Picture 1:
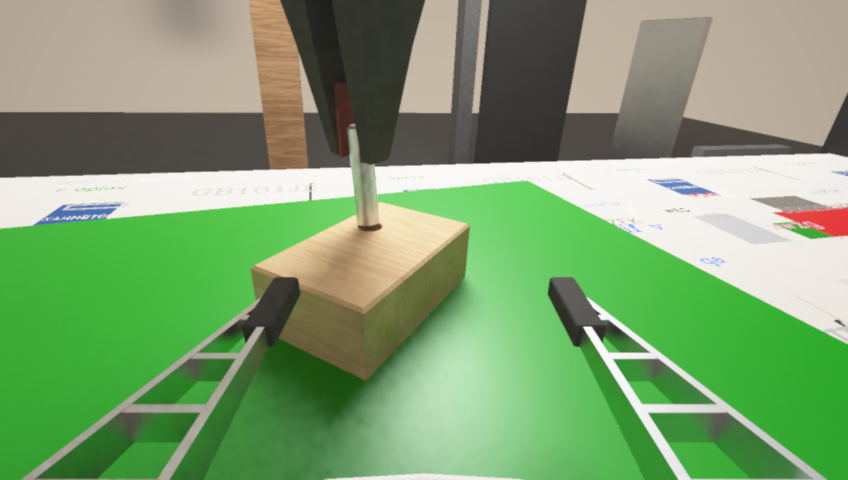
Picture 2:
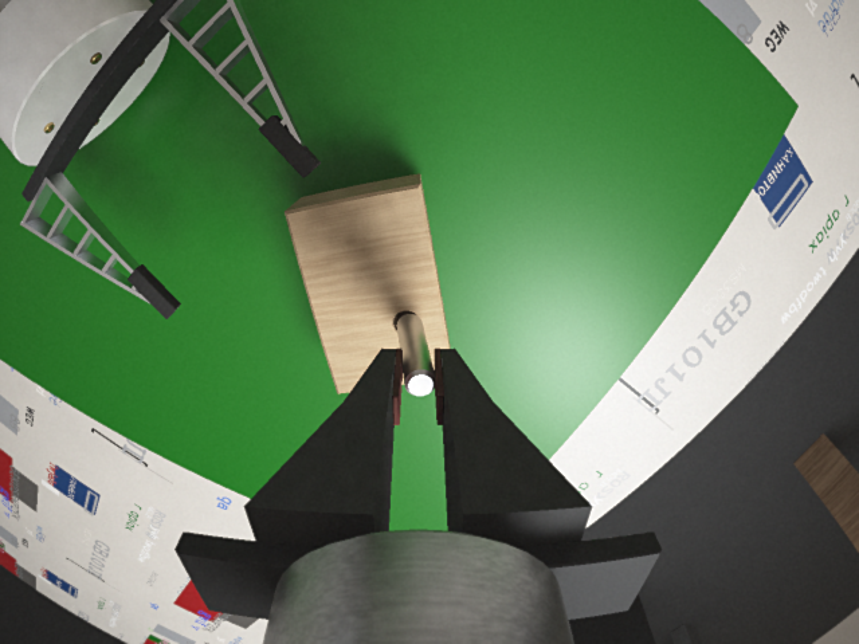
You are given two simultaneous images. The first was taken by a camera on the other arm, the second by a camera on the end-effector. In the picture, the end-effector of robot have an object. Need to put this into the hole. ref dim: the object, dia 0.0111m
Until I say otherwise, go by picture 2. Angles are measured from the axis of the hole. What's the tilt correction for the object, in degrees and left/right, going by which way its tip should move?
6° right
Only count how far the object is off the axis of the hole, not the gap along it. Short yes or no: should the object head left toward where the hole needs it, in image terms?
Yes
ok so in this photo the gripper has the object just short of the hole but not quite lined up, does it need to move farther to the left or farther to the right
farther to the left
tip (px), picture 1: [368, 224]
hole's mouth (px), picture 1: [370, 226]
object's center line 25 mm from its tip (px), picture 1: [363, 174]
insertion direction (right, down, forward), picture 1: [-0.04, 0.90, 0.44]
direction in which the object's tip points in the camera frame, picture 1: [0.04, 0.92, 0.38]
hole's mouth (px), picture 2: [406, 323]
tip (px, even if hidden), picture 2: [409, 324]
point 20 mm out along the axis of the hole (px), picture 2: [405, 345]
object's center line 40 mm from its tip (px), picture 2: [418, 373]
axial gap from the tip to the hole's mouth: 1 mm
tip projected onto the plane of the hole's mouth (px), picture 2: [409, 323]
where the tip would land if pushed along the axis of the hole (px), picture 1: [368, 225]
